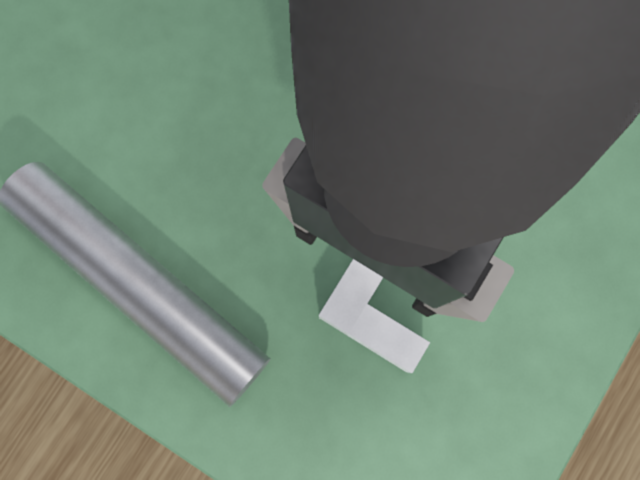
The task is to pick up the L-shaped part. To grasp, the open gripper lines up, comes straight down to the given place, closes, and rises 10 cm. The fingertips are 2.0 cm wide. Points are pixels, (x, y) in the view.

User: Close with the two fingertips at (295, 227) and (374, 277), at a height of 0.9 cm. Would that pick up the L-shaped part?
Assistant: No
